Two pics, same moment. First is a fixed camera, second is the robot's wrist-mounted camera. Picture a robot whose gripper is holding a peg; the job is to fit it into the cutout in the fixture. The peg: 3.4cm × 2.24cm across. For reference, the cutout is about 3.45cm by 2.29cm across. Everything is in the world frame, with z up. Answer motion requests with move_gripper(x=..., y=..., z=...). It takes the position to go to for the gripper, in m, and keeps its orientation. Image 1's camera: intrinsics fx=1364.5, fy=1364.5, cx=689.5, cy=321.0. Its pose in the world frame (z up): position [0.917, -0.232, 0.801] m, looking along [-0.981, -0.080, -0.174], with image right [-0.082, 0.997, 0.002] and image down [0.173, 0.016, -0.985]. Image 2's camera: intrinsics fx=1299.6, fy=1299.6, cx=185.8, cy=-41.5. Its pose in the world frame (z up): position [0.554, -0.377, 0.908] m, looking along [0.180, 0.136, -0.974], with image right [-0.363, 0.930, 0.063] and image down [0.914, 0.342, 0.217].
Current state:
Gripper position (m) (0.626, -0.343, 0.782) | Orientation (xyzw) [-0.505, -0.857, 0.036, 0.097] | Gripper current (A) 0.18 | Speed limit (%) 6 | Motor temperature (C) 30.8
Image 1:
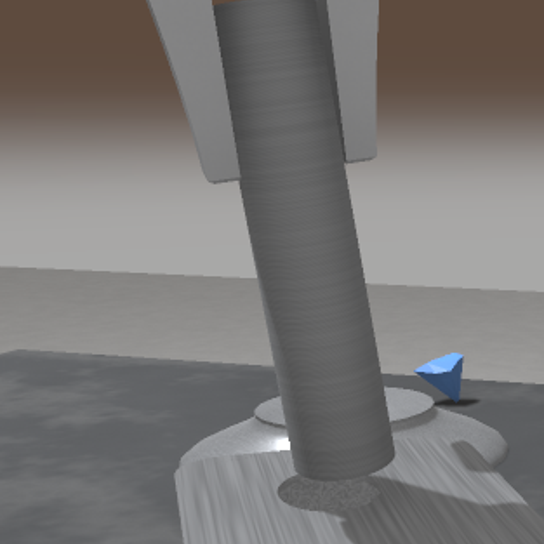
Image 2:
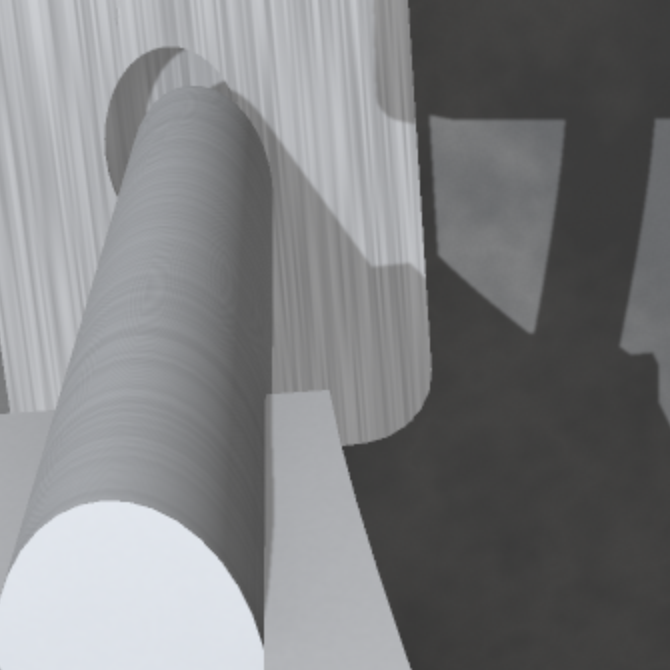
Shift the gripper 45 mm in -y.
move_gripper(x=0.626, y=-0.388, z=0.782)
